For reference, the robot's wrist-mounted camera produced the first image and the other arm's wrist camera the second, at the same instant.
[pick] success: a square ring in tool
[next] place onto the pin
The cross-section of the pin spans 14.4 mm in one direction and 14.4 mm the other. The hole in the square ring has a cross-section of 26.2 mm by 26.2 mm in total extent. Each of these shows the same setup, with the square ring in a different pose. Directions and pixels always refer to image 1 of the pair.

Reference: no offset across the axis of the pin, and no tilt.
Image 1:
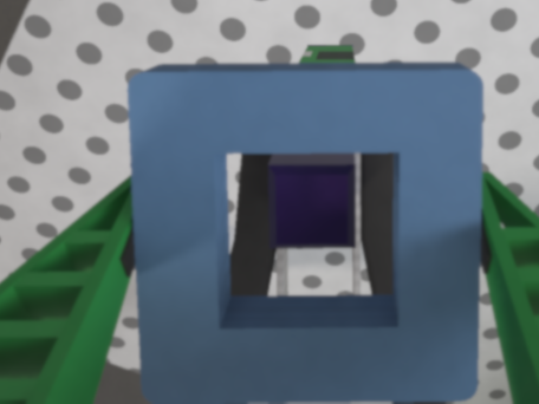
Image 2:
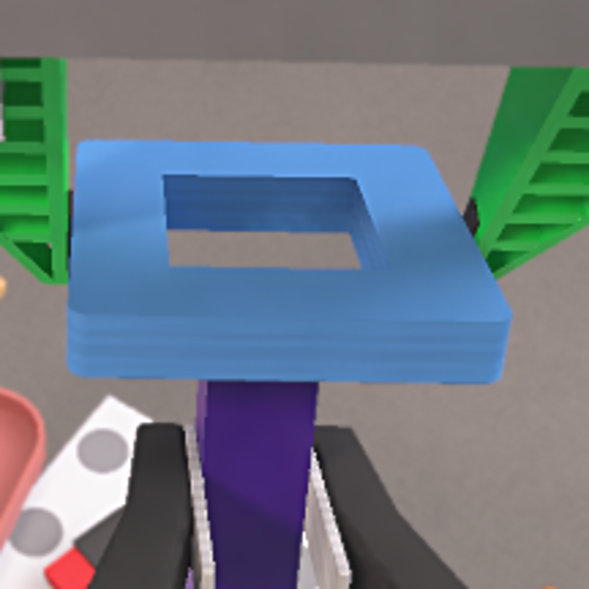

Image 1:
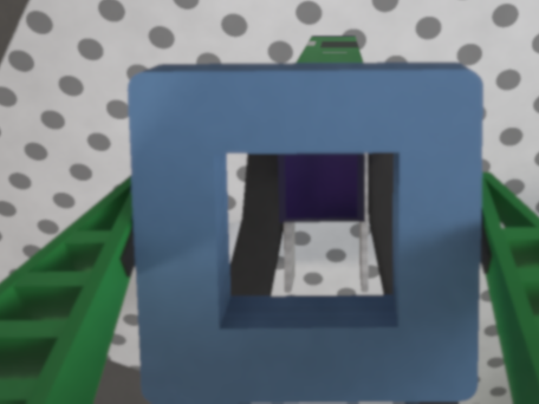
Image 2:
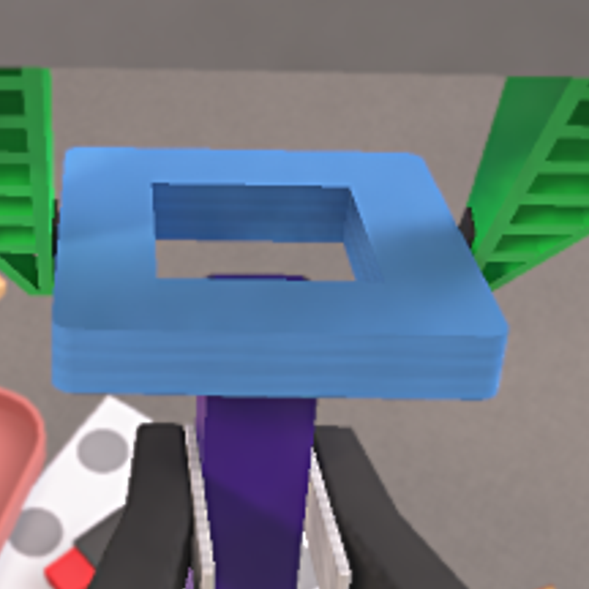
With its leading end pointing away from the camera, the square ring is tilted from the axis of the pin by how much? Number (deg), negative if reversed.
0.0

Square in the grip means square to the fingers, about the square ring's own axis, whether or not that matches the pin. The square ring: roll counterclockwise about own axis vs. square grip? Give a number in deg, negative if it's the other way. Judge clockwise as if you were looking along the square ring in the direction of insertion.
0.0

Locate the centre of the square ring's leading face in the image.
(310, 217)

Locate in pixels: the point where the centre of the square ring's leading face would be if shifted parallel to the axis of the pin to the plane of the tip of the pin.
(312, 208)

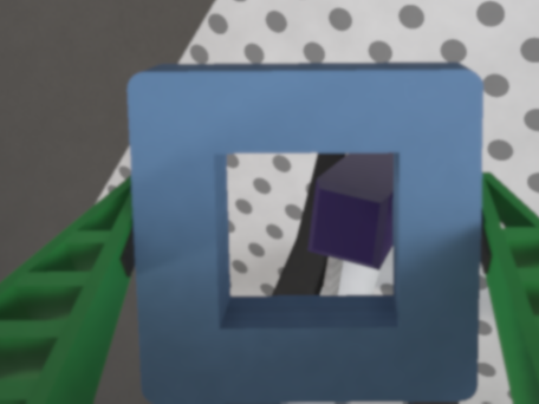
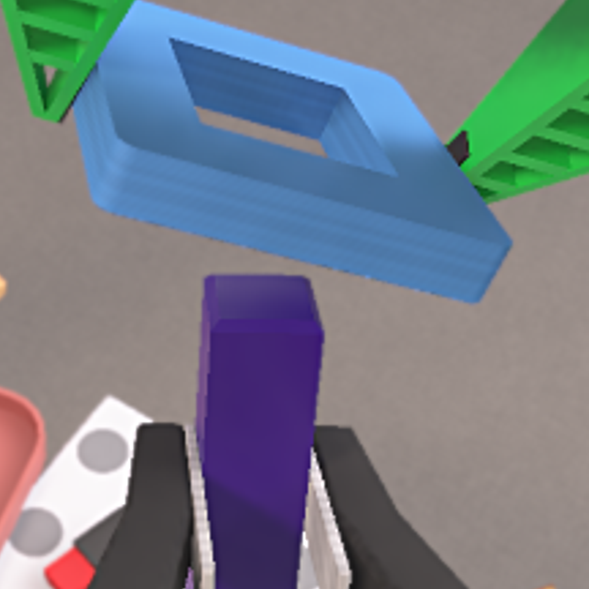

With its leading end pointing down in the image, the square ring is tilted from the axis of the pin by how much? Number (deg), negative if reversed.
-3.9

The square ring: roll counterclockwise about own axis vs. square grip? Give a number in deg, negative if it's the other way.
0.0

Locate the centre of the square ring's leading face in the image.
(310, 217)

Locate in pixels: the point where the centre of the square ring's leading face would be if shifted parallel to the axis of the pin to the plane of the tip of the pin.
(341, 188)

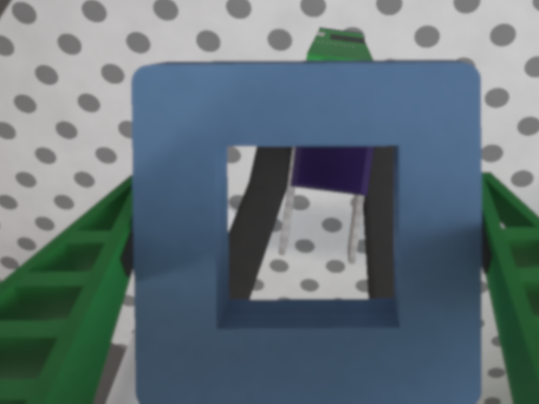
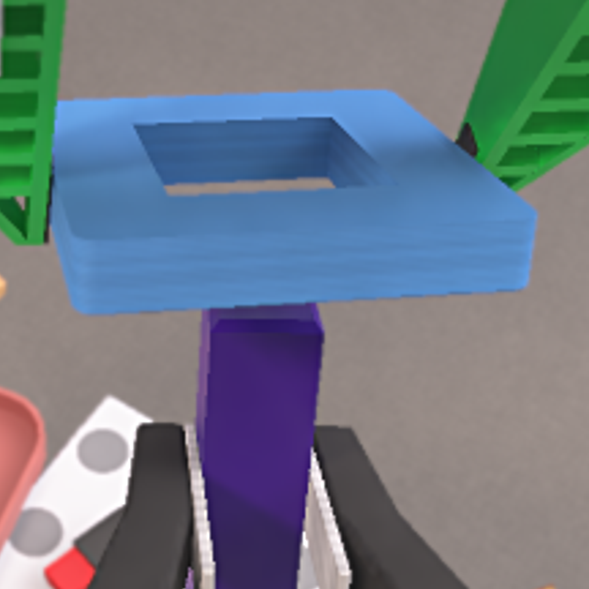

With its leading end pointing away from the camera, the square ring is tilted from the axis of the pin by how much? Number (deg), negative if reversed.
4.7

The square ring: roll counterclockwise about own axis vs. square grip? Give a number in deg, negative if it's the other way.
0.0

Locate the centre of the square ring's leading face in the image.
(310, 217)

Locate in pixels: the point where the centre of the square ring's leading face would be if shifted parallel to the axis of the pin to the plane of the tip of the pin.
(315, 184)

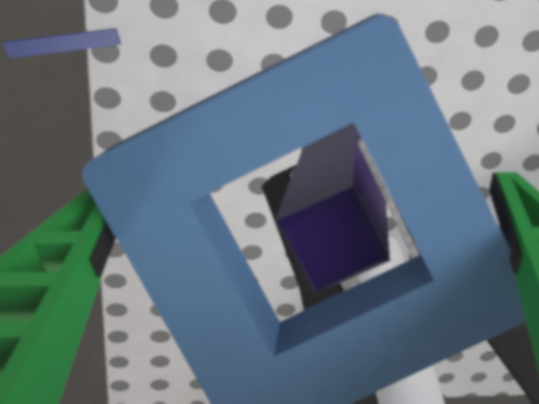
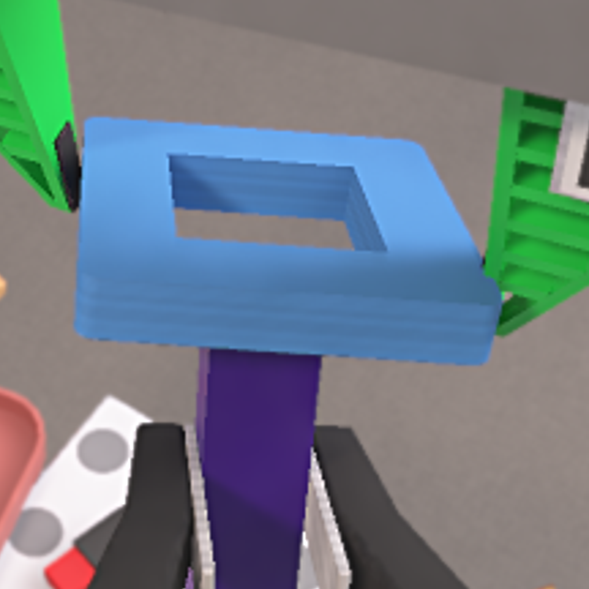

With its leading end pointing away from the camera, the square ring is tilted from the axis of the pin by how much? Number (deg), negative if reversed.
2.3

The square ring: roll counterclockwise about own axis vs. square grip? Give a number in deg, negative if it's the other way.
26.3

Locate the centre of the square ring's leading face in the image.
(315, 217)

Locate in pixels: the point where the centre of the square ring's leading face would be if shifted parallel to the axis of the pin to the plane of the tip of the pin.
(316, 210)
